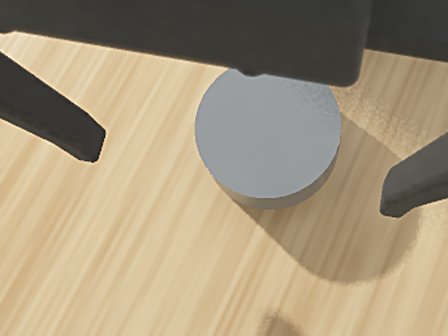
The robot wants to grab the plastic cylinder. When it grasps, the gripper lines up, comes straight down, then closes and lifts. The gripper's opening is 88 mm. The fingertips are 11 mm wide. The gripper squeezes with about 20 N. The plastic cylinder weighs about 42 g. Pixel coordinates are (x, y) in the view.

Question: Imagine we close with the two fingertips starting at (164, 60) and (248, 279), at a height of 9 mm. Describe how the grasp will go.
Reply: A finger catches its edge, and pushes it aside.
